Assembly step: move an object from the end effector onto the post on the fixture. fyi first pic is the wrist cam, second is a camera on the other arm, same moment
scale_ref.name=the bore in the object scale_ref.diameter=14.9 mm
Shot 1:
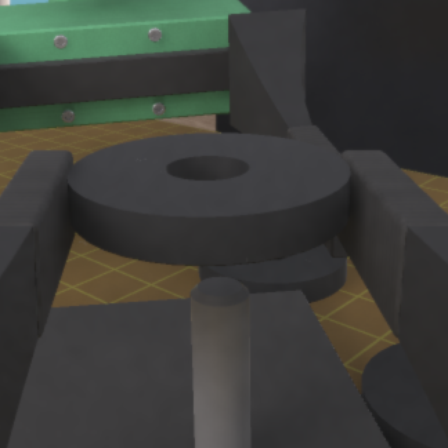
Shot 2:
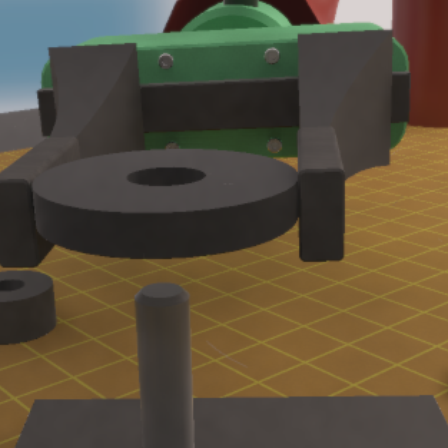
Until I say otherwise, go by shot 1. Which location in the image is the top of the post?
(219, 286)
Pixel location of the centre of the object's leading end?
(208, 209)
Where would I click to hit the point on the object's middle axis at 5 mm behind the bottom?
(207, 183)
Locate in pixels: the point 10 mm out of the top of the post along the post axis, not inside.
(218, 235)
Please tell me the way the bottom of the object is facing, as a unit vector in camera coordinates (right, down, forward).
[0.03, 0.97, 0.26]
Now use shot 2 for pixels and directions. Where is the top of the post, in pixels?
(161, 290)
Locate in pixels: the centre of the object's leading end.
(167, 217)
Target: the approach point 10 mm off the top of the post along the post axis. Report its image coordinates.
(159, 241)
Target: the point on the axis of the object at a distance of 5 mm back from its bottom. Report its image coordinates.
(166, 191)
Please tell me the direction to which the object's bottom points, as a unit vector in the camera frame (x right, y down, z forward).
[0.03, 0.93, 0.35]
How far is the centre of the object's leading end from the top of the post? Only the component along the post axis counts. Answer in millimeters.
15.0 mm
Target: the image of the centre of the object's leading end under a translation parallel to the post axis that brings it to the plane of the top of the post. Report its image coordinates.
(170, 290)
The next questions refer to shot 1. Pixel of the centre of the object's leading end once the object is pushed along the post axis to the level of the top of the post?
(210, 286)
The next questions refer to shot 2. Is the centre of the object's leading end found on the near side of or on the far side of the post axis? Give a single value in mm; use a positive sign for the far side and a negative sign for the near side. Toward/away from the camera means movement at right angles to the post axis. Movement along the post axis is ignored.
-0.5
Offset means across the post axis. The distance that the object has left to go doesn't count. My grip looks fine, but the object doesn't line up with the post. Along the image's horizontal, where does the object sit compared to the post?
To the right of it.
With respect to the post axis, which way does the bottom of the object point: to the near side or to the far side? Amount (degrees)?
0 degrees
